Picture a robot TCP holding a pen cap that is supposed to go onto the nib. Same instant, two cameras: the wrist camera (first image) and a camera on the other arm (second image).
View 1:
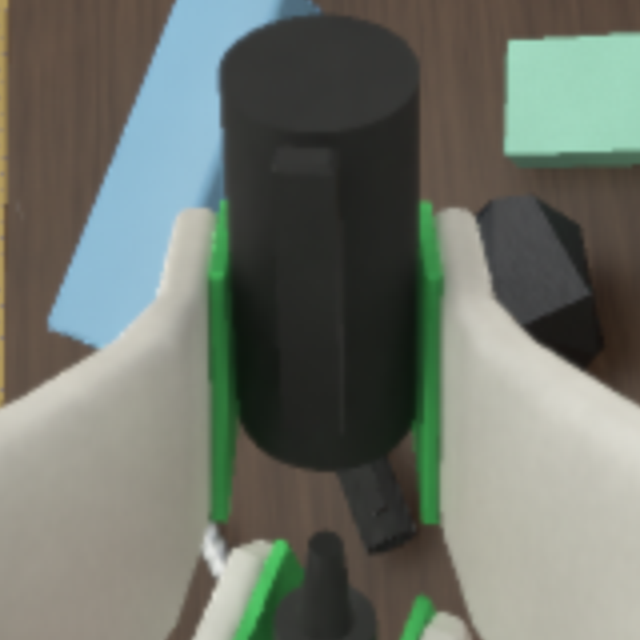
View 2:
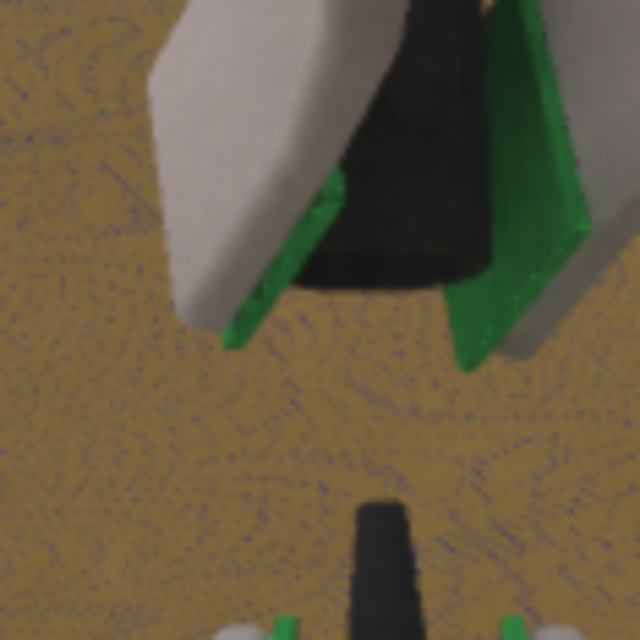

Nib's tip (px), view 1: [325, 543]
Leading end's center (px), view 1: [327, 404]
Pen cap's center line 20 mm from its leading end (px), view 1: [322, 191]
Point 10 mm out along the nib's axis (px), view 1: [326, 441]
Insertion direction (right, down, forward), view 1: [0.00, 0.91, 0.42]
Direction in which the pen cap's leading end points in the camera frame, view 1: [0.03, 0.87, 0.49]
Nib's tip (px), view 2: [381, 506]
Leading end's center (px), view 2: [374, 269]
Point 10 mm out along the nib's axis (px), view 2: [374, 329]
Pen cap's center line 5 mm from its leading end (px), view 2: [372, 182]
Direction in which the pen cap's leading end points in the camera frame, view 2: [0.02, 0.96, -0.27]
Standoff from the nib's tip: 13.5 mm
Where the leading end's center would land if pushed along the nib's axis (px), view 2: [383, 506]
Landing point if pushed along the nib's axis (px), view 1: [327, 543]
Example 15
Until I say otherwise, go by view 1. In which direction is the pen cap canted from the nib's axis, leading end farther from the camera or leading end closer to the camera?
Farther
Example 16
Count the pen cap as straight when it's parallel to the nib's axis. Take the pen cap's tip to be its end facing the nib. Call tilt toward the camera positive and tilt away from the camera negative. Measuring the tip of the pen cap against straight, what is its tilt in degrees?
-5°
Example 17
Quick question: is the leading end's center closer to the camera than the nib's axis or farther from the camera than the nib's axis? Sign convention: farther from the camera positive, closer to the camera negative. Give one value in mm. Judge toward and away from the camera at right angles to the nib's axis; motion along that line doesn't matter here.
0.0
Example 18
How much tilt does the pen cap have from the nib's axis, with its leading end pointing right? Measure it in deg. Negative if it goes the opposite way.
1
